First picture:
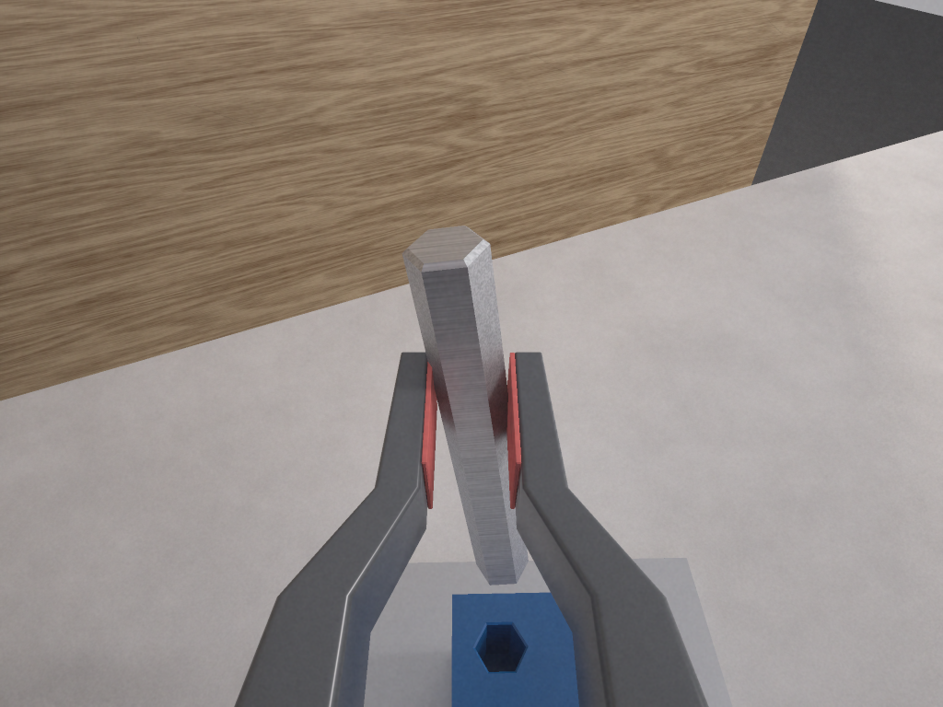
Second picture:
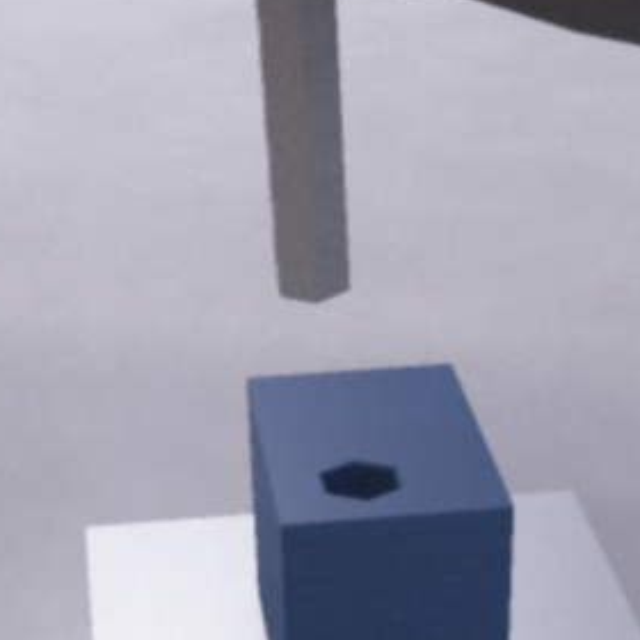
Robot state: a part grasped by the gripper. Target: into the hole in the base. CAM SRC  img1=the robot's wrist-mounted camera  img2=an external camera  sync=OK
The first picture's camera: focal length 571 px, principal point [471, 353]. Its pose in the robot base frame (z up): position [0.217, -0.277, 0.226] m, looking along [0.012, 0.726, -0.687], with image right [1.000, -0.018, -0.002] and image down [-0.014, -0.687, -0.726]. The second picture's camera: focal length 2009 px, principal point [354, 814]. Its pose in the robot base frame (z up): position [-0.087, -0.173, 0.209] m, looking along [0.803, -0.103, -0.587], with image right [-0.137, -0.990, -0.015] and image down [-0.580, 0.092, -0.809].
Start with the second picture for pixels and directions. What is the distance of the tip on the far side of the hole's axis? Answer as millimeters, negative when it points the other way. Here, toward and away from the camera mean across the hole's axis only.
-1.1
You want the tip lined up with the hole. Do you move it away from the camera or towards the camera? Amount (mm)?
1.1 mm away
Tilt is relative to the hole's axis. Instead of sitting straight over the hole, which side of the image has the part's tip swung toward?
Right
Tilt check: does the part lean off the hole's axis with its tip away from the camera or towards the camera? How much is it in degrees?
7° away
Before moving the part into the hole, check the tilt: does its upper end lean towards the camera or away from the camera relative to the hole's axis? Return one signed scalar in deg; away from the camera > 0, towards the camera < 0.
-7
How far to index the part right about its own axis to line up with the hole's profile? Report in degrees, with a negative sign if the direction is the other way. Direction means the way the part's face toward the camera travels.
1
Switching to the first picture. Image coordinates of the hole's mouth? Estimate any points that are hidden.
[500, 646]
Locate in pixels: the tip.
[502, 564]
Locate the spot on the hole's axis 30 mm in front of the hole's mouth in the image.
[504, 602]
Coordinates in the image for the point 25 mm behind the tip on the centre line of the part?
[492, 508]
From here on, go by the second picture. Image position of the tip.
[313, 286]
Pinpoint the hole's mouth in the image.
[360, 480]
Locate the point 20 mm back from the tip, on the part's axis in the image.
[305, 170]
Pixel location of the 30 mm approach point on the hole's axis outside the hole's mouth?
[358, 315]
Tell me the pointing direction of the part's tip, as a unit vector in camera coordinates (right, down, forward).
[0.04, 0.73, 0.69]
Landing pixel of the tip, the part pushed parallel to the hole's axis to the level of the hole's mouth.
[318, 484]
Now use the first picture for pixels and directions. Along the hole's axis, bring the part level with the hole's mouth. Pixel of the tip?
[498, 620]
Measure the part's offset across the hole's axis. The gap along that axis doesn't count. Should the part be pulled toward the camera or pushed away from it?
pulled
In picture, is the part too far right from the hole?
No
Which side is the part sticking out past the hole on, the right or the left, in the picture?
left
